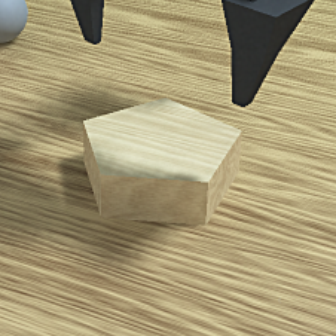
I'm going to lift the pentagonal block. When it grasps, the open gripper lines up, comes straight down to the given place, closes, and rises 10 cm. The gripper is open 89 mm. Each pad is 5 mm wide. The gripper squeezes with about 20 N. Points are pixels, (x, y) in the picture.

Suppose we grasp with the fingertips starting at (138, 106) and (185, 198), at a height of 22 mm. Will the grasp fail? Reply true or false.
false
